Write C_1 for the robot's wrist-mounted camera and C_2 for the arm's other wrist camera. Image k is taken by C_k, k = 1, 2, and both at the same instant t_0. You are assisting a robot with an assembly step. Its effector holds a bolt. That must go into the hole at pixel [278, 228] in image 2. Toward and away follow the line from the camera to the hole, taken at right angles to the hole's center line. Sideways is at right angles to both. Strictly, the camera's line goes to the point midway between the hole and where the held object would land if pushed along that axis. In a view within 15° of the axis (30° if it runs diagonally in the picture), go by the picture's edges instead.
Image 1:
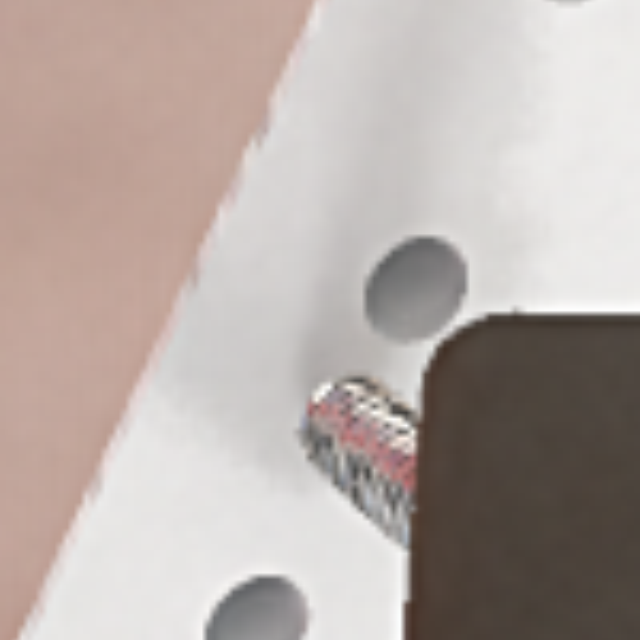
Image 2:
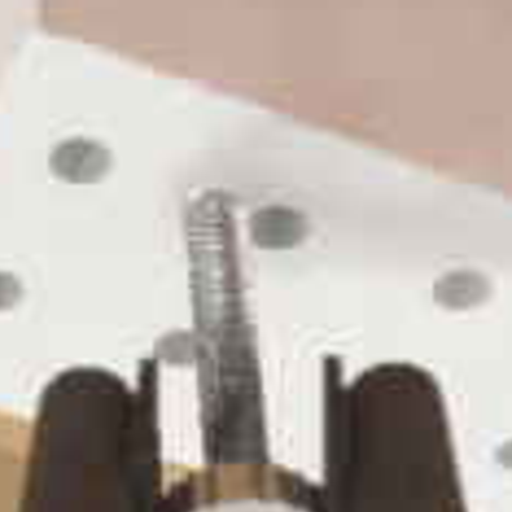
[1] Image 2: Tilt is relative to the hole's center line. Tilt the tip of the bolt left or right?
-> Right
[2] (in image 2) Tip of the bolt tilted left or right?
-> Left
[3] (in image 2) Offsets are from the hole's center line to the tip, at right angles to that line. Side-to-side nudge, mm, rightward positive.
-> 6.0 mm
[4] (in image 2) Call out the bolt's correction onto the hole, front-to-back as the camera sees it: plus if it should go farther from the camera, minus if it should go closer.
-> +5.0 mm
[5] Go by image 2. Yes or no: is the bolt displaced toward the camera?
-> Yes
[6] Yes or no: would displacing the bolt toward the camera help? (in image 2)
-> No
